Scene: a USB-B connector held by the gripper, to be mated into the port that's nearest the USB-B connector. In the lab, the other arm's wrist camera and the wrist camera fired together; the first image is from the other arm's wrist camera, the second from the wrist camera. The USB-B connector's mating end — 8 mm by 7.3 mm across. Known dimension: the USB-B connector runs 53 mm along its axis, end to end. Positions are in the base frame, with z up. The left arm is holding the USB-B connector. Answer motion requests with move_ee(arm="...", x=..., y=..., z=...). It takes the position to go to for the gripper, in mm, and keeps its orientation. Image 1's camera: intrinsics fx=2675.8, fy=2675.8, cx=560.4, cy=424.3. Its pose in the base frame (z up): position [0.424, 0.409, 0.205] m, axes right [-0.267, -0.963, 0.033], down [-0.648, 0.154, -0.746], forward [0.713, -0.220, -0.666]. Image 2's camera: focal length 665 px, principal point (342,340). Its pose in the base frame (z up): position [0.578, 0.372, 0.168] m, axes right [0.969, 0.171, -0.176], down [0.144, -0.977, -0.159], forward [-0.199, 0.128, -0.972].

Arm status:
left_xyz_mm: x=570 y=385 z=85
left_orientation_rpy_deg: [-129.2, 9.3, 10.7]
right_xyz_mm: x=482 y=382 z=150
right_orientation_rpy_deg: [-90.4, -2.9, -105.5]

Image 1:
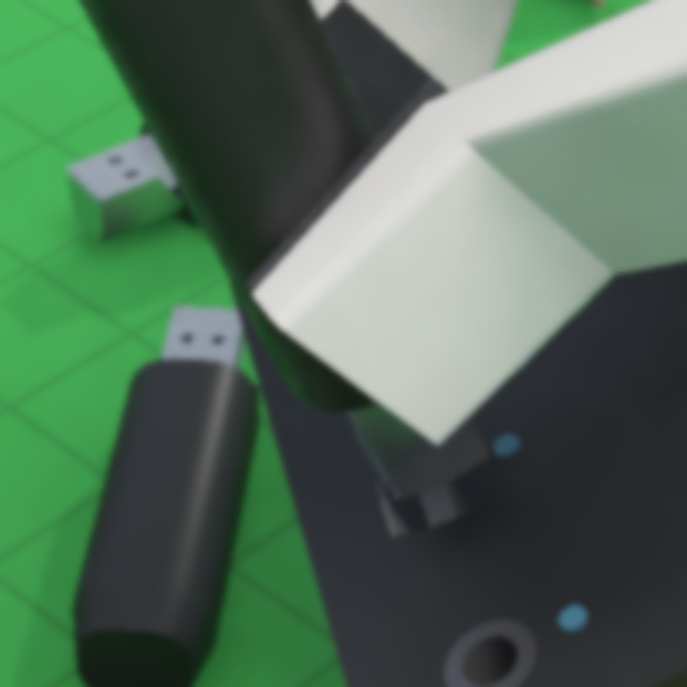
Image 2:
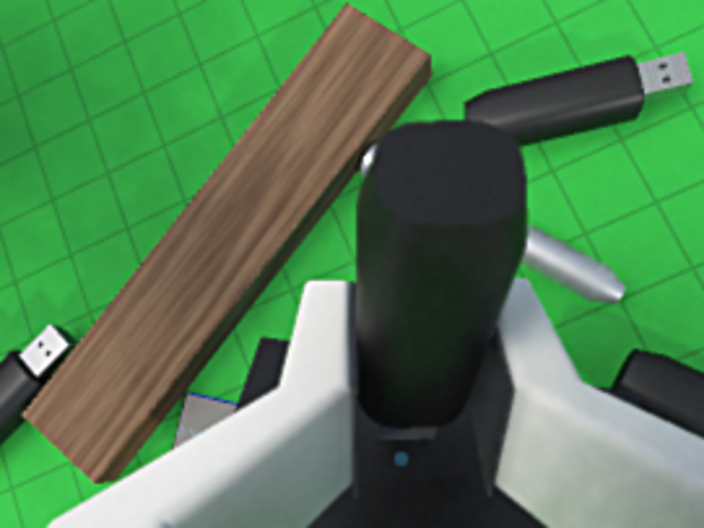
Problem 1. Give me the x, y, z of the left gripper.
x=570 y=385 z=85
